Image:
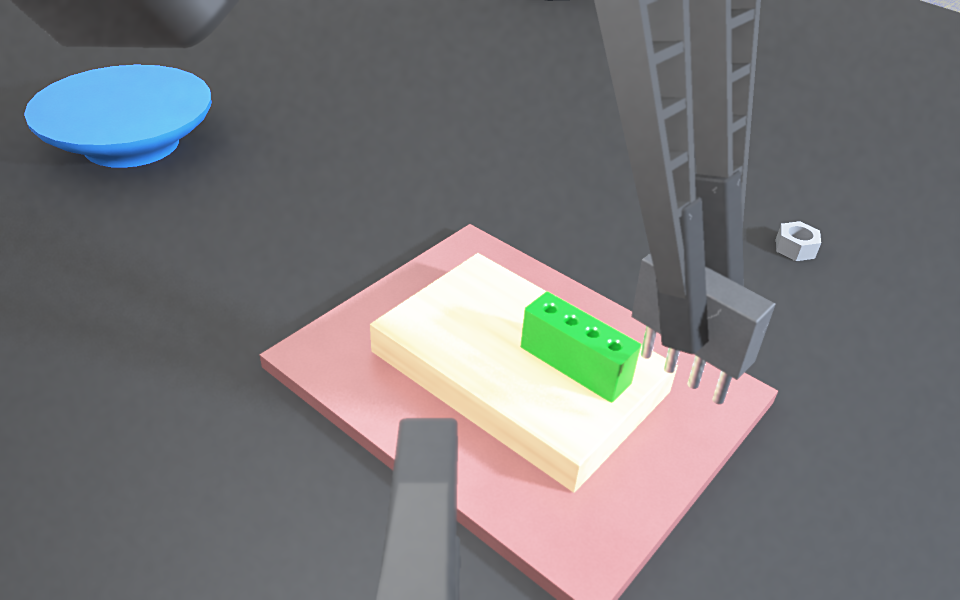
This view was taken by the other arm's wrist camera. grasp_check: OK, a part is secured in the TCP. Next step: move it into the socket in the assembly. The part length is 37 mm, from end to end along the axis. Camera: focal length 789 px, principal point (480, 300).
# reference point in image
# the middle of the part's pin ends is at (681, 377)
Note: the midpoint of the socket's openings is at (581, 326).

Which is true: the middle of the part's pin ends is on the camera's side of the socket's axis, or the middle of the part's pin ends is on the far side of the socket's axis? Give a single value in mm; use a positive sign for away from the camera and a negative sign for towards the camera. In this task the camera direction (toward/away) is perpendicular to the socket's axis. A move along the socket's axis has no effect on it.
-14.4
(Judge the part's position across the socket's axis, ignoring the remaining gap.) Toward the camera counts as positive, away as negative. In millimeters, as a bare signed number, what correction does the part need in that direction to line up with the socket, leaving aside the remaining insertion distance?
-14.4
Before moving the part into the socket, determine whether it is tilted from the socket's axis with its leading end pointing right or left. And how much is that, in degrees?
2° right
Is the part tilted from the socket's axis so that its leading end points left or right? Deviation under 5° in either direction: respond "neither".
neither
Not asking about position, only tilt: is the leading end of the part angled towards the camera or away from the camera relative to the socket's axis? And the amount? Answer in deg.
4° away
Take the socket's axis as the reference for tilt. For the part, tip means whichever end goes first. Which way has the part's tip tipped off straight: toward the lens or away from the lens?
Away from the lens, by 4°.
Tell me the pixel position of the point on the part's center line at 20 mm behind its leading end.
(694, 327)
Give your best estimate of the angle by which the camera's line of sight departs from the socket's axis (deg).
49
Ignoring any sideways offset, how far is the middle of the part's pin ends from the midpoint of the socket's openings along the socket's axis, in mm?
2.8 mm
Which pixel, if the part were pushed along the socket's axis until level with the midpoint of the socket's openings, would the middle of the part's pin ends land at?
(679, 383)
